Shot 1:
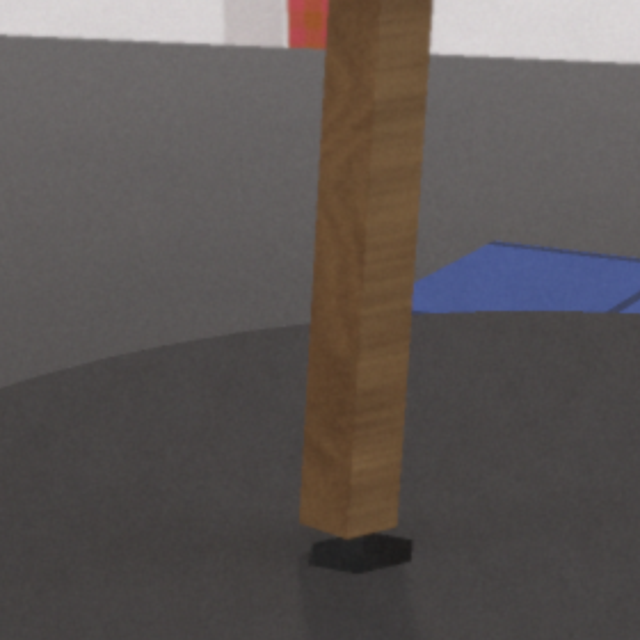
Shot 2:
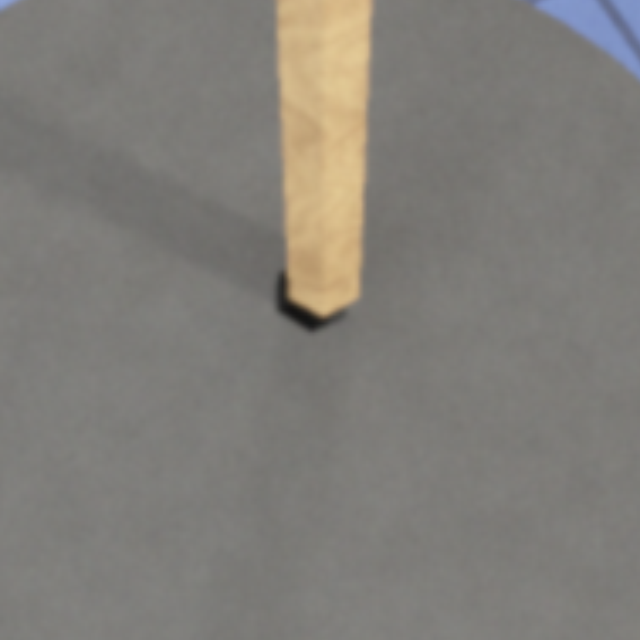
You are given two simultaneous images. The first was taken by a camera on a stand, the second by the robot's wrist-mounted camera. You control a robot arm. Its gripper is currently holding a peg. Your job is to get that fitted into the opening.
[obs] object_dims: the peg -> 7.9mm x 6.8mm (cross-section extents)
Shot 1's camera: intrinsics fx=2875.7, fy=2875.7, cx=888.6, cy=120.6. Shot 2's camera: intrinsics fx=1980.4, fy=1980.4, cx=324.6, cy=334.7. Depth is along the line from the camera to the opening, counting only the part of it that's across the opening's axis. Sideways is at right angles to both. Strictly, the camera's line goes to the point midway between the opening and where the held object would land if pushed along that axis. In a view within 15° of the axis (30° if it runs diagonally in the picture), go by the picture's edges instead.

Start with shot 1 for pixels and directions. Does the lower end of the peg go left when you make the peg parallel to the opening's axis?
No
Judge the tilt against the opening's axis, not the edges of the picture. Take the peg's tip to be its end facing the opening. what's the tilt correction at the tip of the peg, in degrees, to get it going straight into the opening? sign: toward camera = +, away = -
+8°
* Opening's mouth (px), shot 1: [361, 552]
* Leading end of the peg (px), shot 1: [349, 511]
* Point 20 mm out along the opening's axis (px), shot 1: [353, 285]
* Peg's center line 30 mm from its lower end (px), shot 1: [373, 123]
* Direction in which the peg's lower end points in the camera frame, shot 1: [-0.12, 0.93, 0.35]
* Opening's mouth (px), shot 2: [312, 295]
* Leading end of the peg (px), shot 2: [324, 279]
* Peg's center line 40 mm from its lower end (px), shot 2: [323, 81]
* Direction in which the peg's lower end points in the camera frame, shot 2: [0.00, 0.37, 0.93]
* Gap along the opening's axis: 3 mm
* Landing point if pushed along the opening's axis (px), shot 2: [319, 291]
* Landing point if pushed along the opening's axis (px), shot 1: [350, 550]
